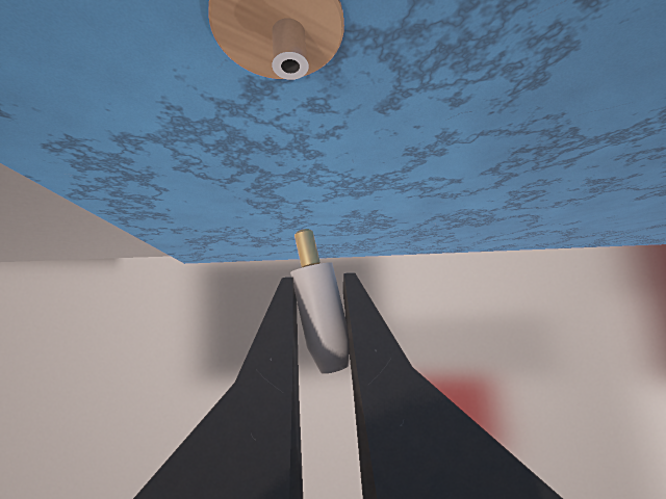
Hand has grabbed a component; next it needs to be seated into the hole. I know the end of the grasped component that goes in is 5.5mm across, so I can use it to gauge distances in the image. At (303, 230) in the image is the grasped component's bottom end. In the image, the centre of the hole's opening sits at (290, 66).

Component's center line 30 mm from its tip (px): (326, 335)
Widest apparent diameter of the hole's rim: 19 px
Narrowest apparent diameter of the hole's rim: 14 px
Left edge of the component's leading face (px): (296, 232)
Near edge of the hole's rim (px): (289, 59)
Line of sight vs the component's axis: 77 degrees
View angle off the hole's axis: 49 degrees
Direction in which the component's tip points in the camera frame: [-0.23, -0.96, 0.14]
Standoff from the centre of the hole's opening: 51.7 mm
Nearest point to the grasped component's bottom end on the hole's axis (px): (299, 228)
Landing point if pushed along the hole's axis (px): (294, 72)
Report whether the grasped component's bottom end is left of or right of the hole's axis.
Right
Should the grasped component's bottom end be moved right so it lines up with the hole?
No
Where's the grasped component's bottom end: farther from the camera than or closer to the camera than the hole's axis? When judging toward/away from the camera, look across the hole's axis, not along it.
Farther
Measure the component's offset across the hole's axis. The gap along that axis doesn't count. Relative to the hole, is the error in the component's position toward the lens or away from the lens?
Away from the lens
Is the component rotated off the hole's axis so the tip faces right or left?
Left
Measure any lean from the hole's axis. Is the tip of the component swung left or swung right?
It's swung left.
